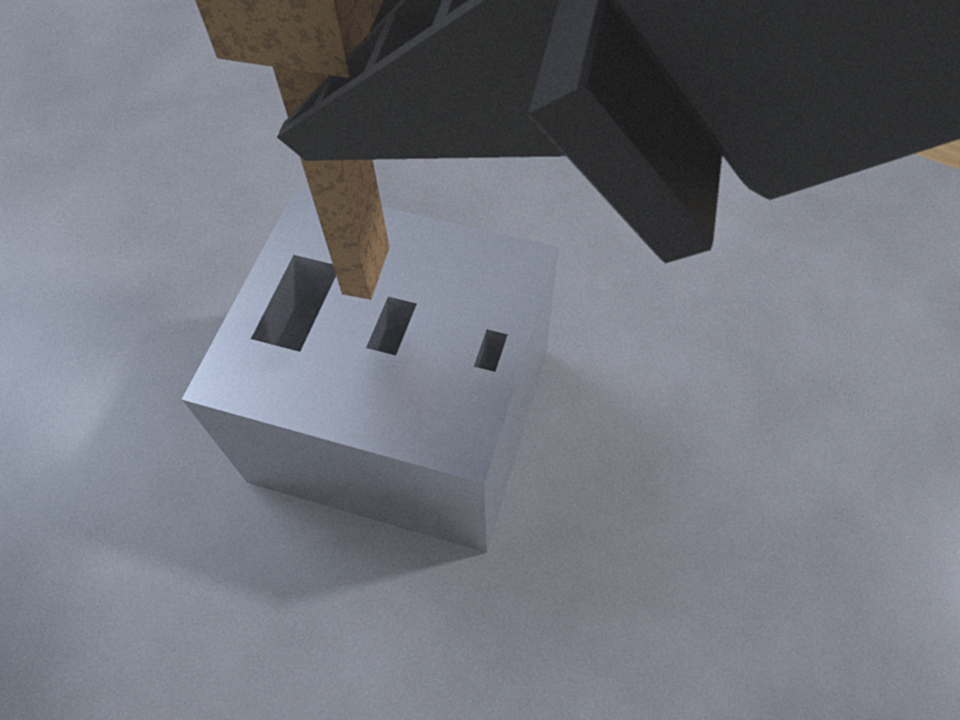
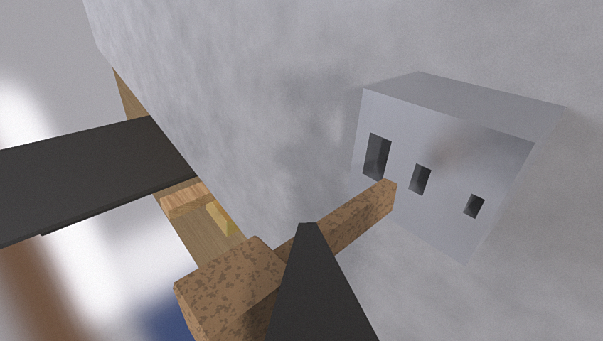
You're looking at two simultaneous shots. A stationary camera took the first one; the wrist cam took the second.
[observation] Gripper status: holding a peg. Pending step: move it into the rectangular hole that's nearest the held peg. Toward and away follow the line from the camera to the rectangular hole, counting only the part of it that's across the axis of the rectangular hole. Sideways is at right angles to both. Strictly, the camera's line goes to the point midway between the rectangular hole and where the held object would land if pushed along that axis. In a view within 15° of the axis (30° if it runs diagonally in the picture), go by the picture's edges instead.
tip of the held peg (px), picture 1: (366, 270)
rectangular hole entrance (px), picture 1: (391, 325)
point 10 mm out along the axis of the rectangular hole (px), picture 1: (387, 305)
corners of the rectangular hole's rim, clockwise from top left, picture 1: (387, 296), (417, 303), (396, 355), (365, 348)
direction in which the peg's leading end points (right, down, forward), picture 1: [0.02, 0.49, 0.87]
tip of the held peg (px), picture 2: (388, 194)
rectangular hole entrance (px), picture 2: (419, 179)
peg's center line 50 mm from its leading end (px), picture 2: (318, 244)
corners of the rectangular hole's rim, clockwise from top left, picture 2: (416, 163), (431, 170), (422, 196), (408, 188)
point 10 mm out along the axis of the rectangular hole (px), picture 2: (409, 187)
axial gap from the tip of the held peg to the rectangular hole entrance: 24 mm
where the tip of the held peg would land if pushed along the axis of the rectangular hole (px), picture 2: (412, 176)
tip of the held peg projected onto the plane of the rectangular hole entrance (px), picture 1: (378, 321)
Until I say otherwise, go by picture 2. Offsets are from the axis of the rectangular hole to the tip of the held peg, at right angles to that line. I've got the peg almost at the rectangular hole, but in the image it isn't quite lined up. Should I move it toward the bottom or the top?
bottom
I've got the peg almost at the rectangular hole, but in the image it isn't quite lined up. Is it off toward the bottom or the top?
top
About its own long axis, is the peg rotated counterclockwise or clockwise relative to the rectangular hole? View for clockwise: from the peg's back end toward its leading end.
counterclockwise
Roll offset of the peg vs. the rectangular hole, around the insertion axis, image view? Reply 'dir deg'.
ccw 4
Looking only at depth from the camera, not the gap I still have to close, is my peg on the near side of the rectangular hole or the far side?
It's on the far side.
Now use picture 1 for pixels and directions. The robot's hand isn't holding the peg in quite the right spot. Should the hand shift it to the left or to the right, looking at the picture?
It should shift it to the right.
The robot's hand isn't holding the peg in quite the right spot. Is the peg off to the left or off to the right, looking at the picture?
It's off to the left.
